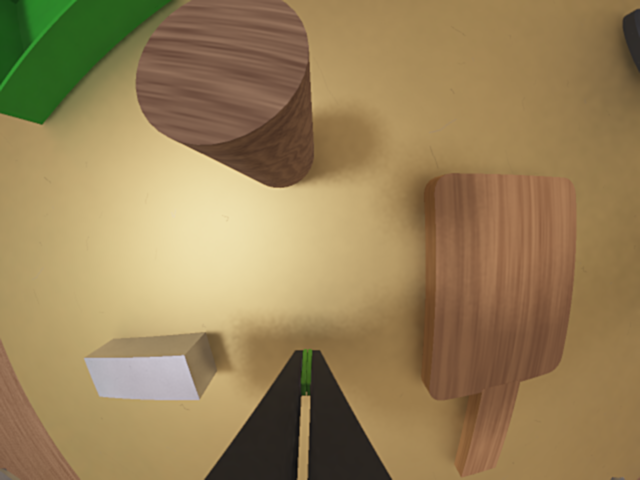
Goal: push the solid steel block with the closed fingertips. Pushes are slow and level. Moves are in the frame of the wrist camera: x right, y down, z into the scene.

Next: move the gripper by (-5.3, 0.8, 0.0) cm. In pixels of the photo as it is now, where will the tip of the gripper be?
(198, 363)

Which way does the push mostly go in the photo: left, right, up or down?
left

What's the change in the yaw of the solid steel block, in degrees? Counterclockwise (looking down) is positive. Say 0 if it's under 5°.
0
